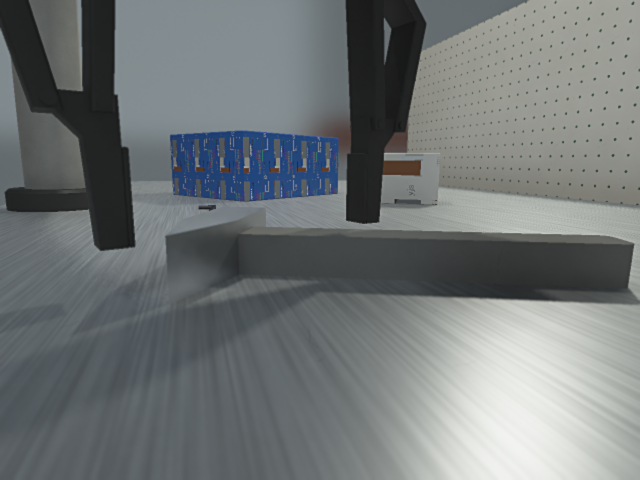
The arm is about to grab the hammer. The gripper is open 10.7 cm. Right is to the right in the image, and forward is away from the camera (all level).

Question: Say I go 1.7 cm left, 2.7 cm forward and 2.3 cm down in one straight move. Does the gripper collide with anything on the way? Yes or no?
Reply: Yes
